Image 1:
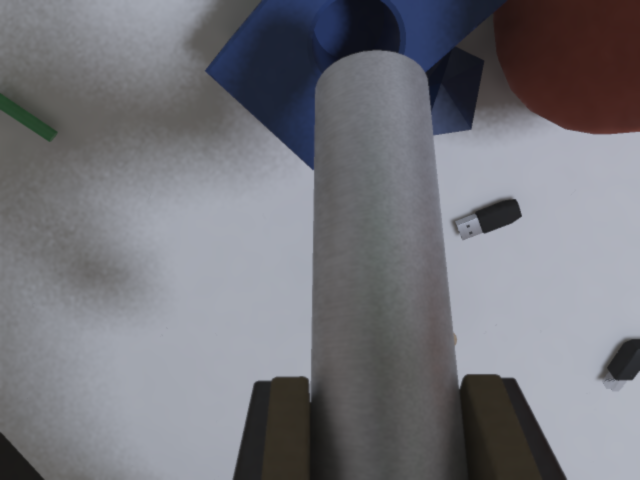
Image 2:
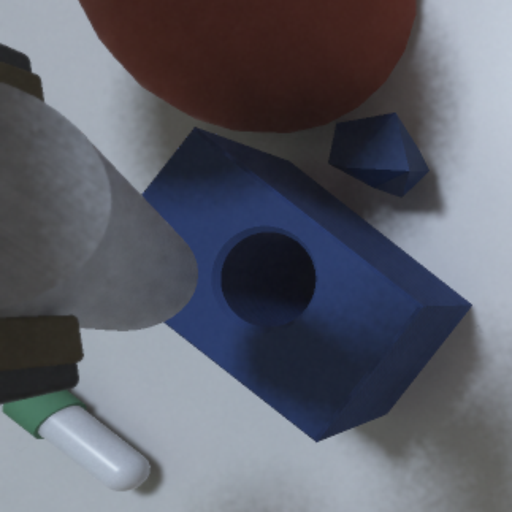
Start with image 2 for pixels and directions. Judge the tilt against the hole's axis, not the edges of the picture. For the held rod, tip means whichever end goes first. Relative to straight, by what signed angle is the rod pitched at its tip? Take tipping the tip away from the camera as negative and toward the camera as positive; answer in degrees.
-32°

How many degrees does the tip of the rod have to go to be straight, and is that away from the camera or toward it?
32°, toward the camera

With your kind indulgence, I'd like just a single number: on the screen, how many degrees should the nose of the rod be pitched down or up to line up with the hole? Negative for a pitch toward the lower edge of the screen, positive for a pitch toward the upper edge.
+5°

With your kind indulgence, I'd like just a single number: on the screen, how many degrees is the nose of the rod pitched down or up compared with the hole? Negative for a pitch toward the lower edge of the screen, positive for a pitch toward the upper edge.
-5°
